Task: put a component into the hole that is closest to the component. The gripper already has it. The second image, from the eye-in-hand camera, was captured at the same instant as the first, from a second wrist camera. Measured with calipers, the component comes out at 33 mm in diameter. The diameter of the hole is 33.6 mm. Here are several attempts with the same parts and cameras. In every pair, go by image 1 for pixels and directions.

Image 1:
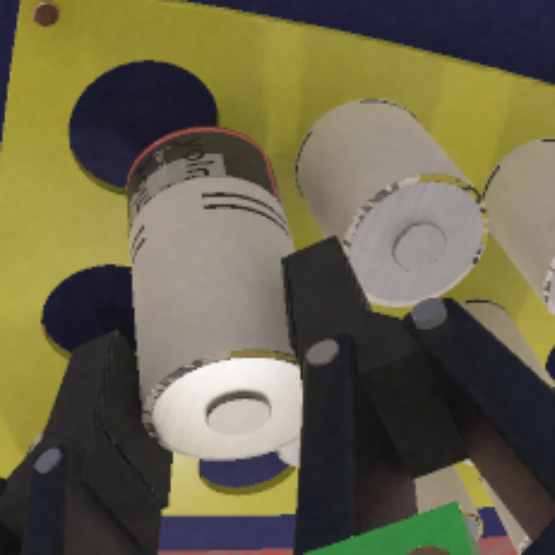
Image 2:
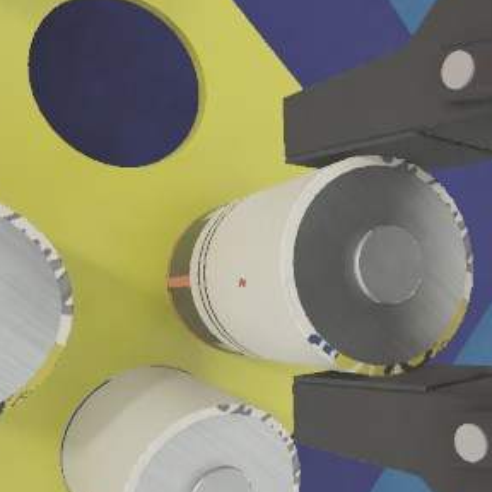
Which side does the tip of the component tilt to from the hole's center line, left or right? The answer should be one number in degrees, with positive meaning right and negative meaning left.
6

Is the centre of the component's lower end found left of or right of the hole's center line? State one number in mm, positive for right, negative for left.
8.3
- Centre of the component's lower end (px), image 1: (200, 185)
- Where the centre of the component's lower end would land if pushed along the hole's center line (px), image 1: (196, 173)

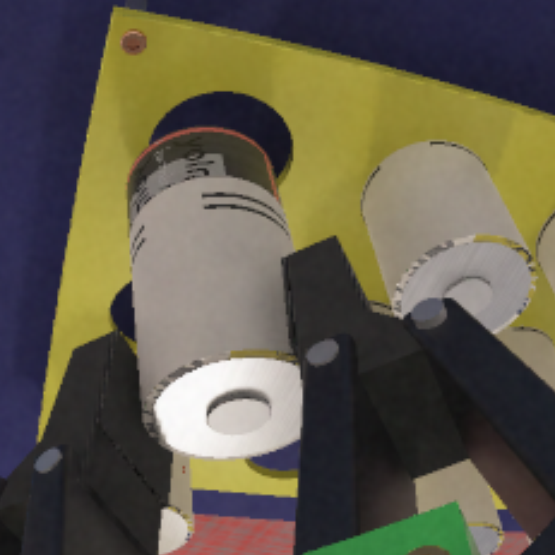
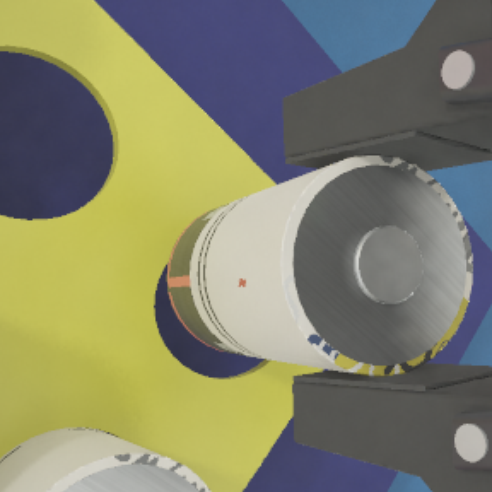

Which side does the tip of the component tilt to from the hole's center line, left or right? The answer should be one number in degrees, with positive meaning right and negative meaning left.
-3

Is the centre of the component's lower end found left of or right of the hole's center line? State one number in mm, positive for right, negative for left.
-5.3
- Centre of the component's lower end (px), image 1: (200, 185)
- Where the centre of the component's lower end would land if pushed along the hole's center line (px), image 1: (198, 164)

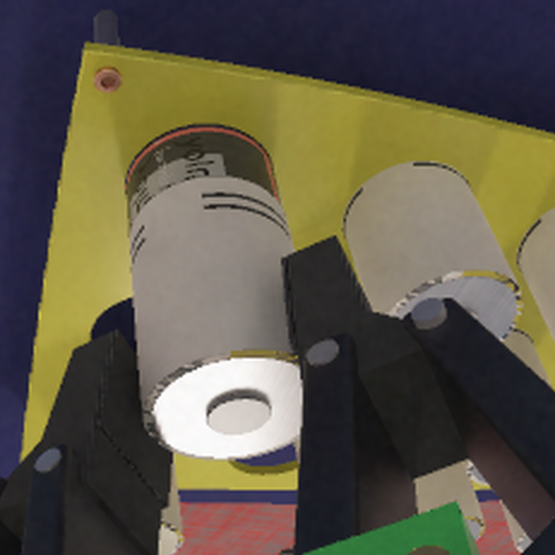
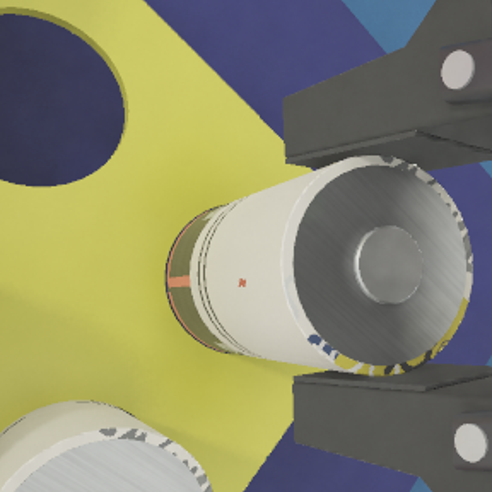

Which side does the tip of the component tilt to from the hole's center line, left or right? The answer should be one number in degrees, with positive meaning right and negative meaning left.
0

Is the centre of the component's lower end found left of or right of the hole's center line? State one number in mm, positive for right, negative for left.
0.0
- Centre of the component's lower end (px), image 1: (200, 185)
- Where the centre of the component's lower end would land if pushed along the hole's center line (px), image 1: (200, 184)

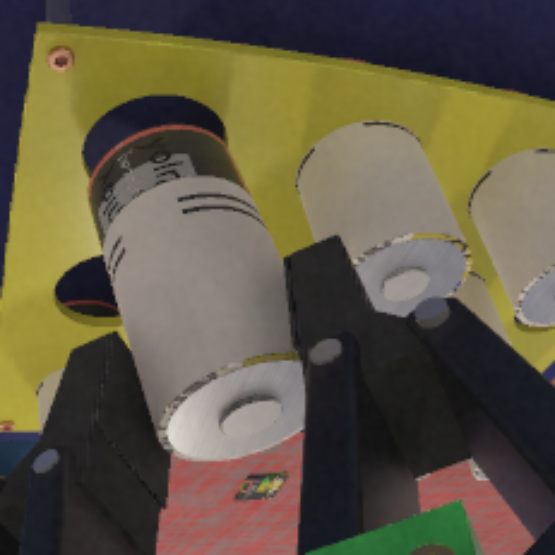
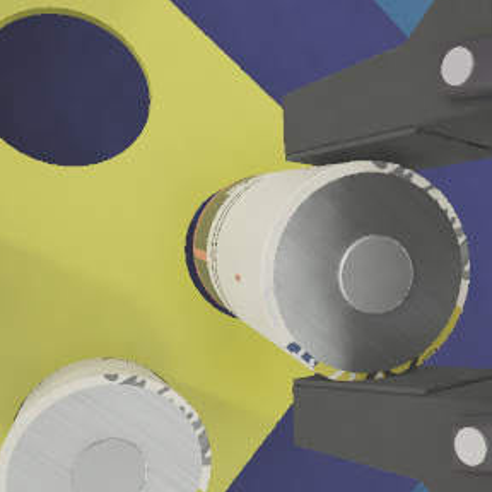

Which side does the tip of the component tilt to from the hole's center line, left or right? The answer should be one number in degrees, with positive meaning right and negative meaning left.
-7

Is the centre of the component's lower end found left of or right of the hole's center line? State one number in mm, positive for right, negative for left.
0.0
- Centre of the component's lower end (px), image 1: (161, 182)
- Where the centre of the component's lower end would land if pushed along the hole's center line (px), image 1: (155, 151)
